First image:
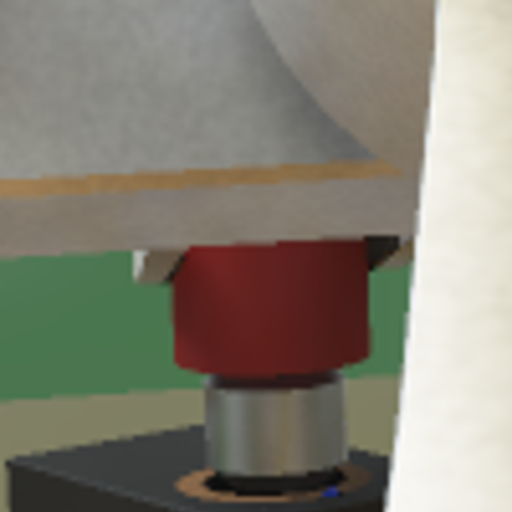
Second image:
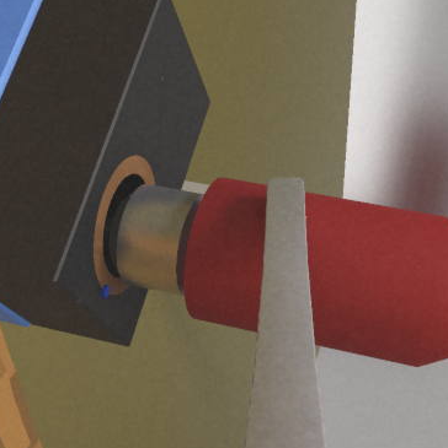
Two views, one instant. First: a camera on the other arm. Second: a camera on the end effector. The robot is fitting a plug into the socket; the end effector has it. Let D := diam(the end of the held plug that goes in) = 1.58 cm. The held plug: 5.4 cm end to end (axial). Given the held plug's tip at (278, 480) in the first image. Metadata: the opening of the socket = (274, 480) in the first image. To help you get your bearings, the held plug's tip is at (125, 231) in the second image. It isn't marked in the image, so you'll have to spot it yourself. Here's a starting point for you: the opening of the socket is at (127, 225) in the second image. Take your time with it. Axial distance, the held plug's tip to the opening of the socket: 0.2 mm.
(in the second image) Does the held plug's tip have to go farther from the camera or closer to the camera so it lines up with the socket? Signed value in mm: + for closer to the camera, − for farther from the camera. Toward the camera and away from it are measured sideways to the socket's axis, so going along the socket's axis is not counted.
-0.5
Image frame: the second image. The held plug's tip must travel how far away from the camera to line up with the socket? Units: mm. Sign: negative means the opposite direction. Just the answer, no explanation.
+0.5
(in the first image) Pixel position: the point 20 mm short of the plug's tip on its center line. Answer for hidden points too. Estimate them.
(270, 304)
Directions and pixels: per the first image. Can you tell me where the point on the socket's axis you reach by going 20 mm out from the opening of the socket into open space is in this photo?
(266, 304)
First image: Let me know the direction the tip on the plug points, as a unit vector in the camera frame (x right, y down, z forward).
[0.03, 0.98, 0.19]
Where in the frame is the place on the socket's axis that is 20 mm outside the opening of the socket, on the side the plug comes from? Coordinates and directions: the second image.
(250, 249)
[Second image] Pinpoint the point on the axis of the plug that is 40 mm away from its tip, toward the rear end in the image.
(381, 282)
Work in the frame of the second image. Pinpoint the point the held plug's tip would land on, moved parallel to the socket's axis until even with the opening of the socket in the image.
(124, 231)
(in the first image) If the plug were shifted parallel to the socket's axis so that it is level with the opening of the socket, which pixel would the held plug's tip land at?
(279, 482)
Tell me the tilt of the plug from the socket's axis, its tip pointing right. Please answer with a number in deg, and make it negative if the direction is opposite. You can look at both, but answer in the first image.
0
